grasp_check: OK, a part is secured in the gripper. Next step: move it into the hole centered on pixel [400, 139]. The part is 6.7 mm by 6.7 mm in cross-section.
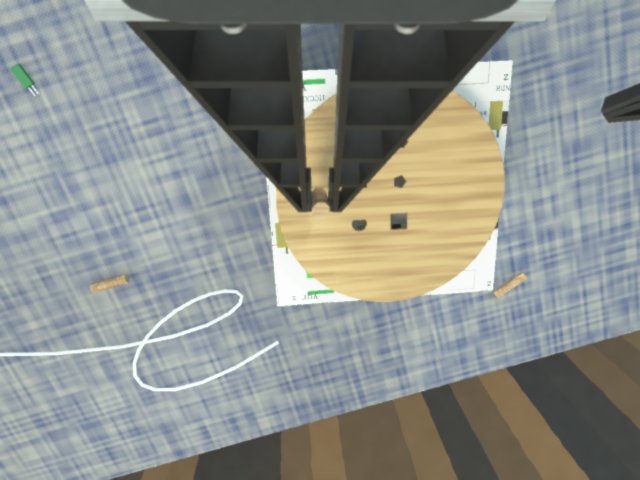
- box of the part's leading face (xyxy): [311, 187, 326, 201]
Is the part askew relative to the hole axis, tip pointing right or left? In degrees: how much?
right, 2°
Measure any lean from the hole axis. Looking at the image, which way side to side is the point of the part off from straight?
Right
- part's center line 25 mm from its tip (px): [320, 209]
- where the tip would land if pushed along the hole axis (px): [317, 189]
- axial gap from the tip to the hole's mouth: 11 mm
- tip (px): [318, 194]
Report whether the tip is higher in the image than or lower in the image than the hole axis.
lower
